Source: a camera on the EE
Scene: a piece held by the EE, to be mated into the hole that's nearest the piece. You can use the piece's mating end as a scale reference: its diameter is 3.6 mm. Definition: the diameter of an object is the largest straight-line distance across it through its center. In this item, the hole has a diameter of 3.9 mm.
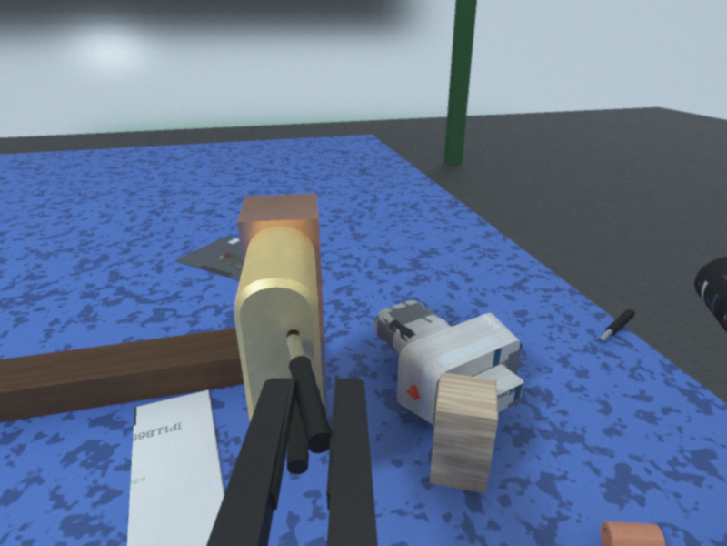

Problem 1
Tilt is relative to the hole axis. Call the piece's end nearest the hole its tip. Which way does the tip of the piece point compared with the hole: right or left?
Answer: Left
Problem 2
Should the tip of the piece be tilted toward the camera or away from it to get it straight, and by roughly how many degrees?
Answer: Toward the camera, 4.5°
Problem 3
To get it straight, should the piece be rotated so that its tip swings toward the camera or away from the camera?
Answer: Toward the camera
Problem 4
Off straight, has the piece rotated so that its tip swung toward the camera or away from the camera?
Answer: Away from the camera
